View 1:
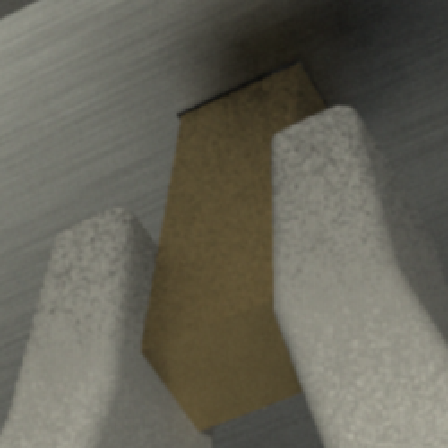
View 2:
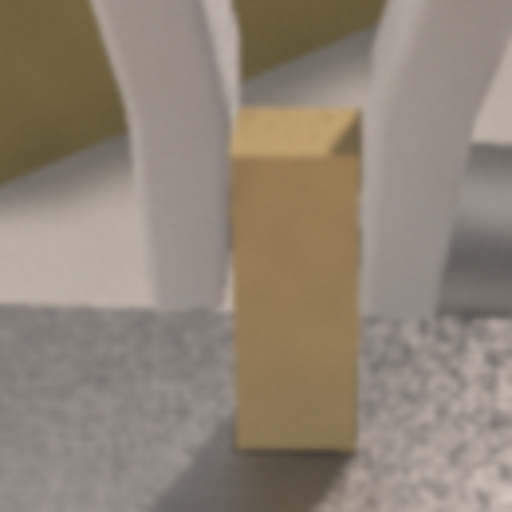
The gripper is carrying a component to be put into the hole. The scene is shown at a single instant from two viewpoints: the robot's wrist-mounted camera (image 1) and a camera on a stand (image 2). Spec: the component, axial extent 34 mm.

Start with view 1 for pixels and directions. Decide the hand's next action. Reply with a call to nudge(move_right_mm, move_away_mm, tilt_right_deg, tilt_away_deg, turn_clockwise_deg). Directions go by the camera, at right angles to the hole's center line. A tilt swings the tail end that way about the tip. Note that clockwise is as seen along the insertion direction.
nudge(-0.2, 0.0, 2, 0, 0)
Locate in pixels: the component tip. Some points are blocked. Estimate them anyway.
(263, 127)
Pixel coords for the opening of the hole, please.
(261, 125)
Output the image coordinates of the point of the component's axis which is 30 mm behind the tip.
(241, 336)
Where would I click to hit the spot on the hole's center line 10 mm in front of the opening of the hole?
(258, 187)
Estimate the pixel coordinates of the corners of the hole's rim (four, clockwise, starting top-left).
(176, 114), (299, 57), (347, 136), (226, 189)
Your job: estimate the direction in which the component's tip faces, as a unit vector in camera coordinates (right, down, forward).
[0.07, -0.57, 0.82]
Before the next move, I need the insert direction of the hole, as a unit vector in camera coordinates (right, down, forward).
[0.04, -0.58, 0.81]
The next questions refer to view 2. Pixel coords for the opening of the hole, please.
(296, 426)
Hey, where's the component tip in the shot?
(298, 423)
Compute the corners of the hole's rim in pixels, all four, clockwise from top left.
(238, 396), (359, 401), (356, 456), (232, 451)
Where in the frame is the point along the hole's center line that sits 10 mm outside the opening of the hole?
(298, 345)
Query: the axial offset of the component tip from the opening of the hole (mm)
0.4 mm
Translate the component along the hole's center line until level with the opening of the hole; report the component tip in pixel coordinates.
(298, 426)
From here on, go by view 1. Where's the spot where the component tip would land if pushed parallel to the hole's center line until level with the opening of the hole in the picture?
(263, 125)
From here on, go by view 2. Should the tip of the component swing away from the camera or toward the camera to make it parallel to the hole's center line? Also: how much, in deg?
Away, 1°
